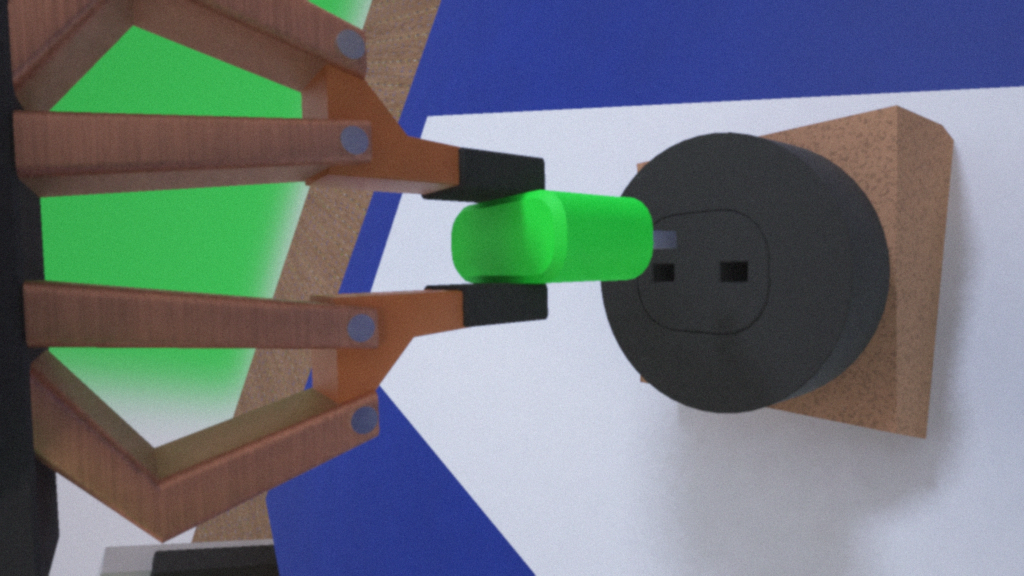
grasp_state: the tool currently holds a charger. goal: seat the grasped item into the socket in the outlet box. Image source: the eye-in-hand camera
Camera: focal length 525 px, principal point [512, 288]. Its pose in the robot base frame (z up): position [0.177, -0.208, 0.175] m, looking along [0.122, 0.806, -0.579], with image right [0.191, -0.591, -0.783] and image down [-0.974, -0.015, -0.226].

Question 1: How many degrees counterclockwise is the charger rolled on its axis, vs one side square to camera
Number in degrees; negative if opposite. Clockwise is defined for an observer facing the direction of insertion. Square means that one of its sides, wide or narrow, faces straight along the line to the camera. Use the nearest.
4
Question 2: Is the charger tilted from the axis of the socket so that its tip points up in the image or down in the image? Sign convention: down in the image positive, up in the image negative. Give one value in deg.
0
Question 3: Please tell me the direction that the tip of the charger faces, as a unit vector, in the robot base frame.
[0.26, 0.00, -0.96]
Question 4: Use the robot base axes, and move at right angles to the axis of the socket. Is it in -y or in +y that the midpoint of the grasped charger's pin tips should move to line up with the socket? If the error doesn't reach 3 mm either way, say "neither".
-y
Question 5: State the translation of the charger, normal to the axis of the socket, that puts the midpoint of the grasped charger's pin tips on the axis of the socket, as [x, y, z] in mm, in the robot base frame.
[-8.0, -6.0, -2.2]
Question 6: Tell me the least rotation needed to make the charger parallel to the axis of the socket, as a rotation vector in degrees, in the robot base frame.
[0, 0, 0]
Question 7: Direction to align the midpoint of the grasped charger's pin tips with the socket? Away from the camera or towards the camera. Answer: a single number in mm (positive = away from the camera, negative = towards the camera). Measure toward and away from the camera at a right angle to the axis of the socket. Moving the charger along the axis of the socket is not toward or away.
-6.2
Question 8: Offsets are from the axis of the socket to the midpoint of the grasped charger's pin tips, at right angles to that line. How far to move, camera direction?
6.2 mm toward the camera.
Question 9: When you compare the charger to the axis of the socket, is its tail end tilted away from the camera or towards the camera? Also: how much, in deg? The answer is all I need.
0 degrees
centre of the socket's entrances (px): [695, 272]
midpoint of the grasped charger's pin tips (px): [631, 242]
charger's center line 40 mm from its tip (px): [508, 240]
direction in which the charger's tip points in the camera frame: [0.81, -0.04, 0.59]
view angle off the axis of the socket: 34 degrees
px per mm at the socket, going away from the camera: 3.2
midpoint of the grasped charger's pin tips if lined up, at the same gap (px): [650, 274]
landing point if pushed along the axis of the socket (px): [676, 243]
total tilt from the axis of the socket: 0 degrees
